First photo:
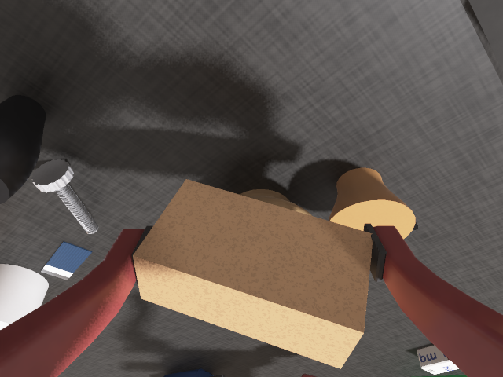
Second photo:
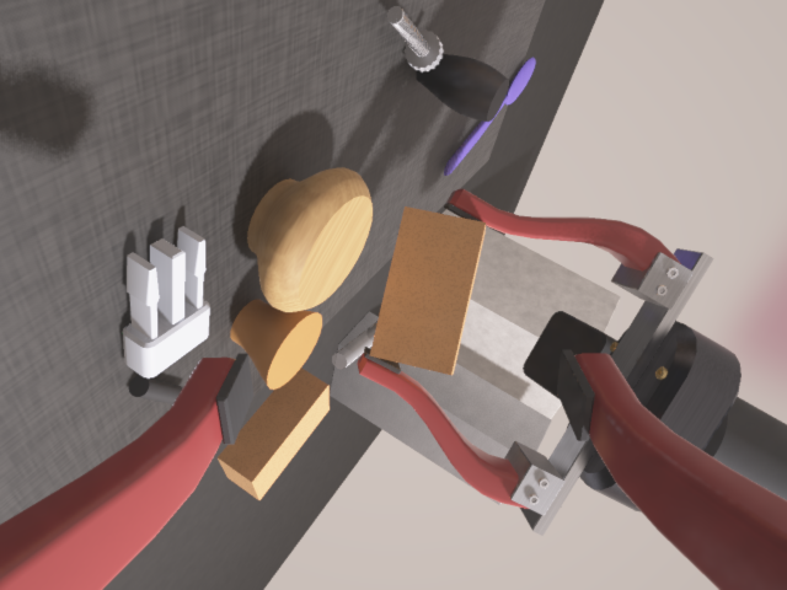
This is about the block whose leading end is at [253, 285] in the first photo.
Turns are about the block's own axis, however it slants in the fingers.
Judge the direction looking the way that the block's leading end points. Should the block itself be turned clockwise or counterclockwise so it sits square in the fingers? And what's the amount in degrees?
counterclockwise, 17.4°
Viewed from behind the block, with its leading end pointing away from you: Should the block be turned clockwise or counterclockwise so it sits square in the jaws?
counterclockwise
